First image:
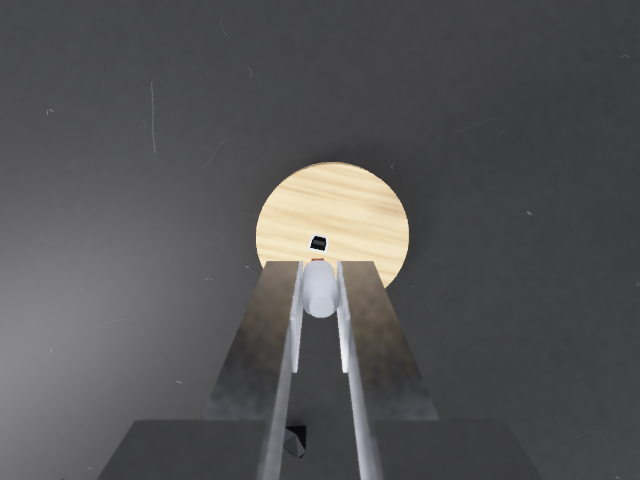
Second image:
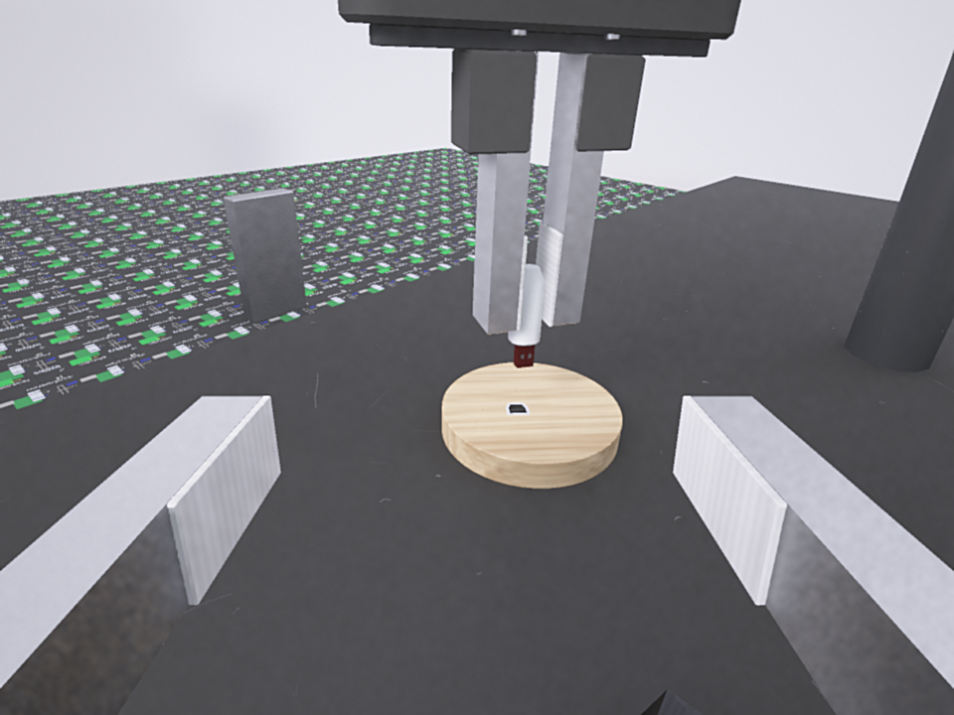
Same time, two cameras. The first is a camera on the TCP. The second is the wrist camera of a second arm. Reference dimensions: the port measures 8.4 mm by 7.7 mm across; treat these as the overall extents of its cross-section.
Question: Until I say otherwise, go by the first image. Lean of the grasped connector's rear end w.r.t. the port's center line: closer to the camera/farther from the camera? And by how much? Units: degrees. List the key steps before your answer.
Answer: If it were straight, the grasped connector would be seen about 23° from end-on
It's seen about 18° from end-on
Its rear end leans 23 - 18 = 5° closer to the camera, so its tip points farther from the camera
So: 5° closer
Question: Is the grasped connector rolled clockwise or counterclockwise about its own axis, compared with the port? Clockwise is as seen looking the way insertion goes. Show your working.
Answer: Across its tip, its midline runs from (309, 265) to (325, 265)
Matched to the port, that would run from (309, 263) to (325, 267)
So it's rolled about 13° counterclockwise
So: counterclockwise
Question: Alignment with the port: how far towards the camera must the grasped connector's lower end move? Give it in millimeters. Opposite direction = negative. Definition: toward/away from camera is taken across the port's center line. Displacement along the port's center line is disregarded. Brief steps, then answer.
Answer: The first image: tip at (317, 265), port at (318, 243)
The second image: tip at (521, 364), port at (517, 408)
Let g be the gap along the axis, d the offset away from the first image's camera, and s the offset to the right in the first image
s ≈ -0.7 mm
In the first image it looks 10.8 mm out along the axis: 0.33 g + 0.95 d + 0.01 s = 10.8
In the second image it looks 20.0 mm out along the axis: 0.83 g - 0.5 d + 0.24 s = 20.0
Solving: g = 25.8 mm, d = 2.4 mm
So: 2.4
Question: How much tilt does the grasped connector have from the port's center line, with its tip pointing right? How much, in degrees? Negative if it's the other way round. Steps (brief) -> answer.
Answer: Tip at (317, 265)
30 mm back along its center line: (319, 289)
If it were straight, that would be at (317, 295)
The difference has a component of 2.4 px right
At about 2.56 px/mm, that's 2.4 / 2.56 = 0.9 mm
Its rear end leans asin(0.9 / 30) = 2° that way, so its tip points left
So: -2
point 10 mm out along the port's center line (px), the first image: (318, 249)
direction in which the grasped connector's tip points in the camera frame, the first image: [-0.04, -0.23, 0.97]
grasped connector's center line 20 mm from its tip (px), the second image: (525, 323)
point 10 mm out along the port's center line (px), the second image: (518, 391)
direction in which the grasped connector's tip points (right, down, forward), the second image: [-0.04, 0.92, 0.39]
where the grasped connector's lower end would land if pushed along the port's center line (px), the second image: (517, 411)
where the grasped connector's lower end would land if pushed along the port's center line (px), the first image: (317, 247)
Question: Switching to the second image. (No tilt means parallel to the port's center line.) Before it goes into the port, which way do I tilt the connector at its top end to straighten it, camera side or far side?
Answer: Camera side
